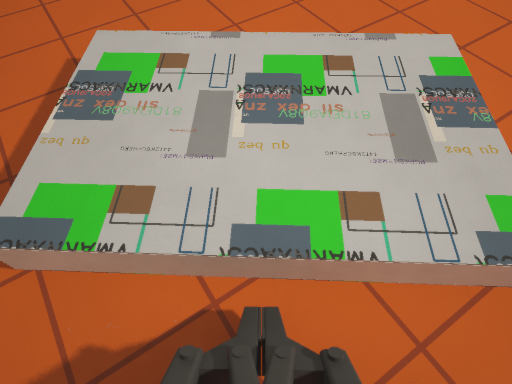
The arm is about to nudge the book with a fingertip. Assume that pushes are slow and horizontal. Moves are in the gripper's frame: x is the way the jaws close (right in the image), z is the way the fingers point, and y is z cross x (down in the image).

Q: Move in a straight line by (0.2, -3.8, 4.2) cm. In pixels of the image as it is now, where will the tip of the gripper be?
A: (266, 195)

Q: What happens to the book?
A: It slides along with almost no turn.

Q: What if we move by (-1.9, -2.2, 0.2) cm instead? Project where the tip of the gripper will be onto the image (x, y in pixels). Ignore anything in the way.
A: (207, 268)

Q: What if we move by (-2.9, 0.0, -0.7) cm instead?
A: (179, 335)

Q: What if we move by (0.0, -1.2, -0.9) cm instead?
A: (261, 310)
